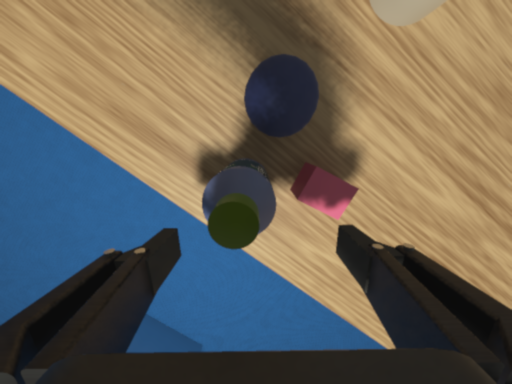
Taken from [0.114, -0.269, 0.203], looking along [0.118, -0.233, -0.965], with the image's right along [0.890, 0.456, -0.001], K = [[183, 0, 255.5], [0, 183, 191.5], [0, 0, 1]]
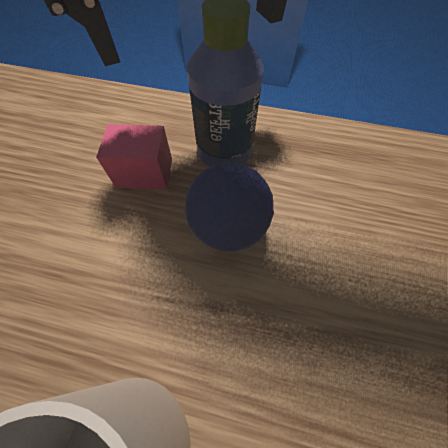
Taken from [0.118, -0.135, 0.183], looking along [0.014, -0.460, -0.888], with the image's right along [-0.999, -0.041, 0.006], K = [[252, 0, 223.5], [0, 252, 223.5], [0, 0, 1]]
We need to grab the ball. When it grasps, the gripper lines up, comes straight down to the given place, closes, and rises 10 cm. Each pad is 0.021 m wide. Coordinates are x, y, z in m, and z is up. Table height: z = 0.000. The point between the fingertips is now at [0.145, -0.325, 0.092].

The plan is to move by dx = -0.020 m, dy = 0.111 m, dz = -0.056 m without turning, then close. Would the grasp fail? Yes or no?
No

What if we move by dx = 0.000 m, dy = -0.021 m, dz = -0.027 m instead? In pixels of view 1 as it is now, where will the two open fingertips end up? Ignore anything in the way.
[183, 245] and [308, 243]

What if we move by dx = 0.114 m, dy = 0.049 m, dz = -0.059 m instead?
[328, 219] and [435, 216]
